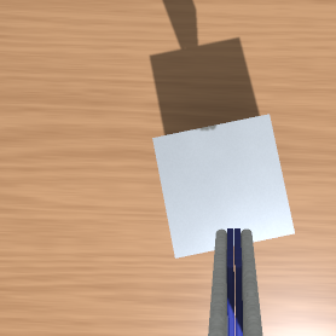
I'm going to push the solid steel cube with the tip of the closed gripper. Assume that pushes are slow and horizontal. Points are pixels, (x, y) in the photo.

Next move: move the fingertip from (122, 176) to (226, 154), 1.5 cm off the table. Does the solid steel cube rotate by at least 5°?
Yes.
